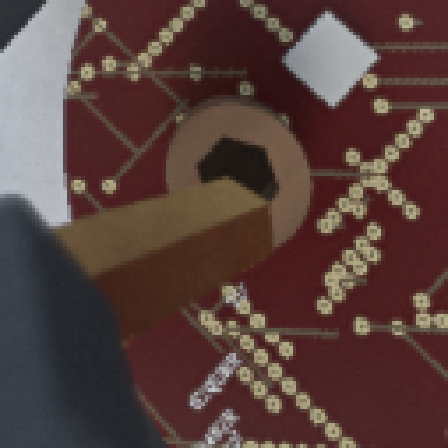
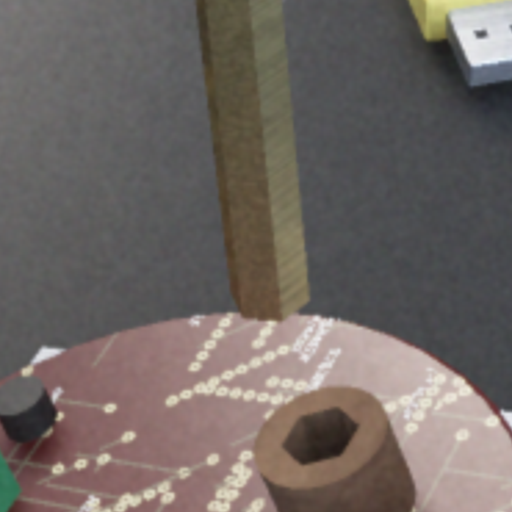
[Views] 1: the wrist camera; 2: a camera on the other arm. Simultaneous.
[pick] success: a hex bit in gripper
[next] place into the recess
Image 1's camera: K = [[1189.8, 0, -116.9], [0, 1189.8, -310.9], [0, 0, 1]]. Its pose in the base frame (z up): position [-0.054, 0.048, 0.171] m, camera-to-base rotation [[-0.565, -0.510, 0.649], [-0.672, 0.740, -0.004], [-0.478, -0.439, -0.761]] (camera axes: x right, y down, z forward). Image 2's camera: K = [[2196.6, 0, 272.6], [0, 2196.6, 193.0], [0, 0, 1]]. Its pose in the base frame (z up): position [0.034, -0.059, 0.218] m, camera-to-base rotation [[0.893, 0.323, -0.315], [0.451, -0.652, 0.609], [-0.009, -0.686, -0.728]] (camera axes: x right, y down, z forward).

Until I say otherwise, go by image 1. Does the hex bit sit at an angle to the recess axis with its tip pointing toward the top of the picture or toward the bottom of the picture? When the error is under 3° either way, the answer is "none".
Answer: down
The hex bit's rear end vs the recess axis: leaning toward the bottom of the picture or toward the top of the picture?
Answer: up
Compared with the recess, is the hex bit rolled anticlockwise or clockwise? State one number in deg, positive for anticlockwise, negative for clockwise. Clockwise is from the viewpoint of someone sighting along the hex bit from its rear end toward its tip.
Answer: -14
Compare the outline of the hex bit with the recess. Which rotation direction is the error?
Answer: Clockwise
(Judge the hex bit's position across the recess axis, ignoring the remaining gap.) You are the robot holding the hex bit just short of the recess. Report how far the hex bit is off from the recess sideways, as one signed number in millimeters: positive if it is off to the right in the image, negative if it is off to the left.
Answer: -0.8 mm
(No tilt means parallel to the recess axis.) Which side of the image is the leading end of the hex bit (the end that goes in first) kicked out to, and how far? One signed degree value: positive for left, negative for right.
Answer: -13°
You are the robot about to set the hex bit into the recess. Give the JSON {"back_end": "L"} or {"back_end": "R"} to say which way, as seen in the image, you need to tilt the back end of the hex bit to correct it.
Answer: {"back_end": "R"}
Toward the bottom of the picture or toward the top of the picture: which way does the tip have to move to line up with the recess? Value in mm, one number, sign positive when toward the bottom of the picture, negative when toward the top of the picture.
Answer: -1.6
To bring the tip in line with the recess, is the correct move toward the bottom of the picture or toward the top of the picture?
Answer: up
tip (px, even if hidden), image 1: (233, 225)
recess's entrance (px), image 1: (237, 177)
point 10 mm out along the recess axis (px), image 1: (239, 193)
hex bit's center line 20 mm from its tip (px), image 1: (171, 252)
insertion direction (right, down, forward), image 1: [0.26, 0.24, 0.94]
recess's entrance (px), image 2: (320, 435)
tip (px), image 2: (270, 301)
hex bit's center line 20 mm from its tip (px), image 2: (252, 130)
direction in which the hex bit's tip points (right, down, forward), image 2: [0.08, 0.79, 0.61]
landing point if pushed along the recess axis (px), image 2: (322, 423)
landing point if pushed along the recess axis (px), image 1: (230, 194)
